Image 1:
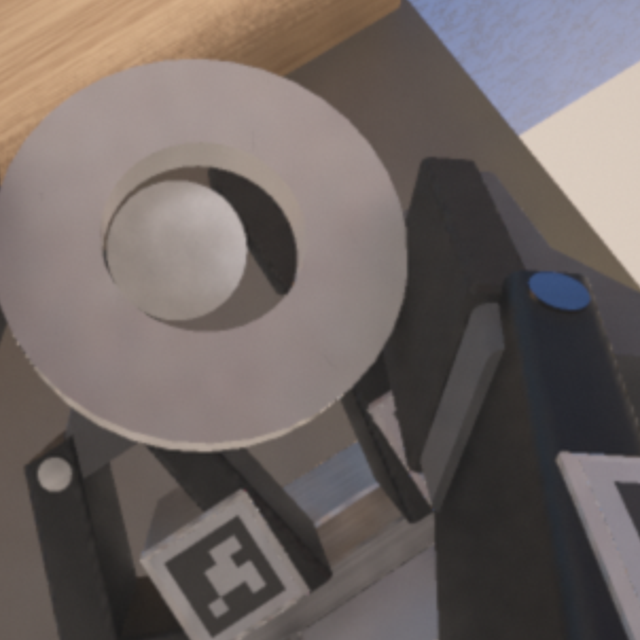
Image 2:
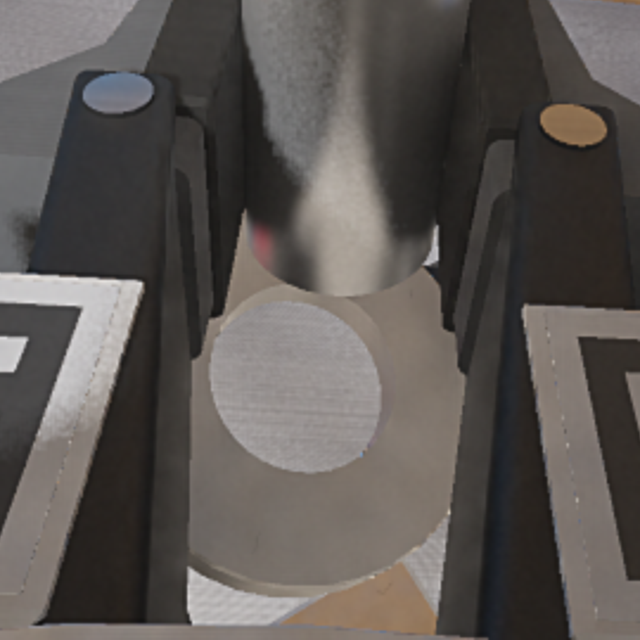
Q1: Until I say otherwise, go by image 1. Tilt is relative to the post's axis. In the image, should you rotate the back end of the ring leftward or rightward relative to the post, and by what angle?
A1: Leftward, 4°
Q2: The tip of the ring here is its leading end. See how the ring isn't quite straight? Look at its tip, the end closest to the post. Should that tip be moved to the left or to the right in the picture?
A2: Right
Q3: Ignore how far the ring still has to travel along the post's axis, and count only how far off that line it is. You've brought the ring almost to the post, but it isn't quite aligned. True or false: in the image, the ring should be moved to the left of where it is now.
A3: True
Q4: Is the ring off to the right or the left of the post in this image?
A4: The right
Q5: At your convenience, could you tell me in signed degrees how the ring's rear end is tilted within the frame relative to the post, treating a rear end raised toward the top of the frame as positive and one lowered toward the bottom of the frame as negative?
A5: +23°
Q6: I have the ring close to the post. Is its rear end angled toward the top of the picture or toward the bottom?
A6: Top
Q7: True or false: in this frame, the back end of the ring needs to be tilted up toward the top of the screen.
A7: False
